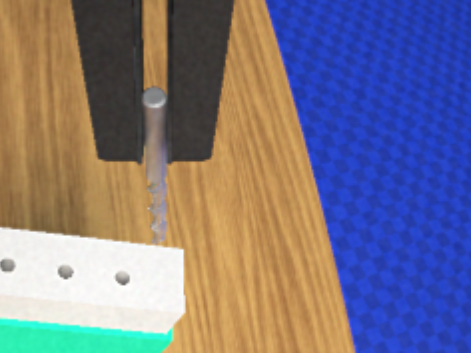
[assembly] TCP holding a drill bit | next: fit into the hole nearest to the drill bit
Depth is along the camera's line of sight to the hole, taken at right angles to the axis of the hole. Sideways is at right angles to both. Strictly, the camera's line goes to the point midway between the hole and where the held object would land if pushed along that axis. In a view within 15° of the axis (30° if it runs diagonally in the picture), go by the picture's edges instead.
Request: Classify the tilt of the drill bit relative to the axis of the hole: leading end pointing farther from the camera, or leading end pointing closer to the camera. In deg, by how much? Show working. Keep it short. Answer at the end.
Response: Leading end at (158, 239)
50 mm back along its center line: (155, 140)
If it were straight, that would be at (230, 125)
The difference has a component of 44.5 px closer to the camera
At about 4.22 px/mm, that's 44.5 / 4.22 = 10.5 mm
Its tail end leans asin(10.5 / 50) = 12° that way, so its leading end points farther from the camera
Answer: farther, 12°
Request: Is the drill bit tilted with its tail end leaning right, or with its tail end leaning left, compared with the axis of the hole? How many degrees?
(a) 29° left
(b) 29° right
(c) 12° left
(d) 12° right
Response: c
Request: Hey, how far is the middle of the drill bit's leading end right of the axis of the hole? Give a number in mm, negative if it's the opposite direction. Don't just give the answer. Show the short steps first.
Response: Leading end at (158, 239), hole at (122, 277)
Gap along the axis ≈ 26.2 mm
Pushed straight in, it lands at (133, 280)
Its miss has a component of 10.3 px right
Scale that way ≈ 3.63 px/mm
Offset = 10.3 / 3.63 = 2.8 mm
Answer: 2.8
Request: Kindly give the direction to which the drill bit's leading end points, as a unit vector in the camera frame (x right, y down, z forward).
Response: [0.00, 0.29, 0.96]
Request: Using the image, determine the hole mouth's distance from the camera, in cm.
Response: 20.0 cm
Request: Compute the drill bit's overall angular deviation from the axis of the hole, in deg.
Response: 17°
